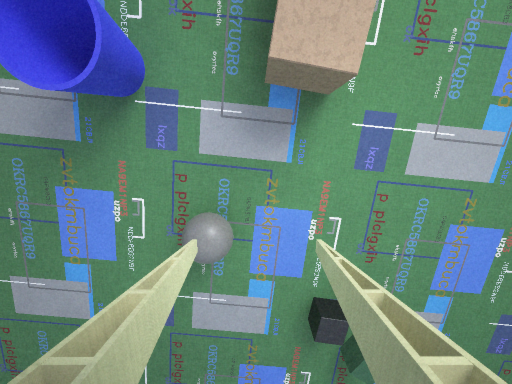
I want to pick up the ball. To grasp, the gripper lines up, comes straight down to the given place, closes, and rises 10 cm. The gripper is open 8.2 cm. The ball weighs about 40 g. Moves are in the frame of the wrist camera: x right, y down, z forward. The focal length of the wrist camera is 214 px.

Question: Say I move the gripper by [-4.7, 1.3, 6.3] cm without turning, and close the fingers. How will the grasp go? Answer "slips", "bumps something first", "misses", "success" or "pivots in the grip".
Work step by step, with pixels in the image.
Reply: Open fingertips: [167, 242] and [250, 242]
Their height above the table: 2.9 cm
Way in: clear.
The fingers overlap it by 2.1 cm from their tips.
Width at the pads: 4.8 cm
Once gripped, the pads press on it about 10° from head-on.
Weight: about 40 g
Center of mass: [208, 237], 0.3 cm horizontally from the middle of where it's gripped
The pads can hold that.
Answer: success

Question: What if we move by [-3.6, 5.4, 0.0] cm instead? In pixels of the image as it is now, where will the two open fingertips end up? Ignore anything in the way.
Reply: [144, 323] and [263, 323]

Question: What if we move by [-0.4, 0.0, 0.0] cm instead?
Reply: [191, 245] and [310, 245]

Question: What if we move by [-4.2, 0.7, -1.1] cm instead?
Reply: [127, 260] and [255, 260]

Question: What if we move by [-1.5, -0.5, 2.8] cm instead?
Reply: [187, 230] and [287, 230]

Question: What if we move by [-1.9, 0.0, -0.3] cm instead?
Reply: [167, 246] and [289, 246]

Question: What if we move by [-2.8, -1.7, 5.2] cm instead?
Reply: [182, 213] and [270, 213]

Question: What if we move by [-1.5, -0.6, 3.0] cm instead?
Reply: [188, 228] and [287, 228]

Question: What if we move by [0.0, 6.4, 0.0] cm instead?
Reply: [197, 338] and [315, 338]
